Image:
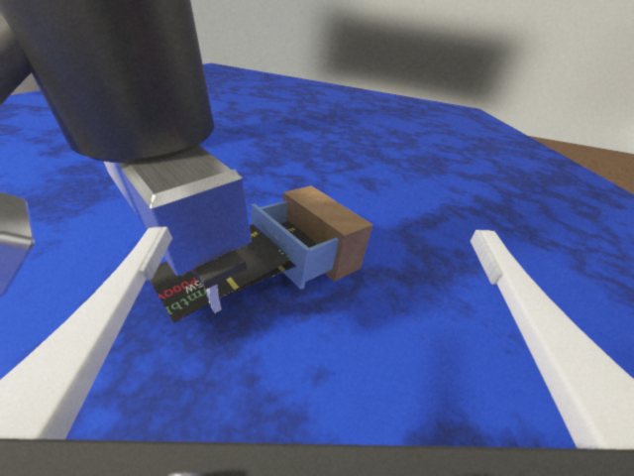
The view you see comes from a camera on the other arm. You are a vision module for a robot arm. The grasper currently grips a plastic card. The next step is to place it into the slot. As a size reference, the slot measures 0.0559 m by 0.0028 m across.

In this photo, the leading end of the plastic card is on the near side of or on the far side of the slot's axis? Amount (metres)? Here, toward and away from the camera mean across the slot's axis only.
Far side, 0.0015 m
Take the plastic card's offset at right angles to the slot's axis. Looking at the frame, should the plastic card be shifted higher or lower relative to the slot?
Higher
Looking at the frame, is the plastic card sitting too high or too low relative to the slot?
Too low
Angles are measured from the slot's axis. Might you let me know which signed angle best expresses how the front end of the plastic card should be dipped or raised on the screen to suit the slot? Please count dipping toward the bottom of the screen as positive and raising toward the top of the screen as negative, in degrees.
+6°
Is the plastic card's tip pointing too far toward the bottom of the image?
No
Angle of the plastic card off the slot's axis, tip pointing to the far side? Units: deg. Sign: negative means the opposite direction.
-6
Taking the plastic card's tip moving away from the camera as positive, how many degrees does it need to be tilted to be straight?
6°
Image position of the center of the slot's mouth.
(275, 236)
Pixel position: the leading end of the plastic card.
(271, 240)
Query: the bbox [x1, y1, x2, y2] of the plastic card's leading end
[253, 224, 290, 258]
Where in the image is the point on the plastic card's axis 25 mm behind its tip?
(242, 254)
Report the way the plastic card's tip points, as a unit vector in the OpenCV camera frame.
[0.76, -0.40, 0.51]
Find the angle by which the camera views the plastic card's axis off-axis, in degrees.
67°
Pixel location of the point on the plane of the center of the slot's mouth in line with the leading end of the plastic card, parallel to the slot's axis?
(275, 239)
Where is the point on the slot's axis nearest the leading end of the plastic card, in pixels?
(271, 238)
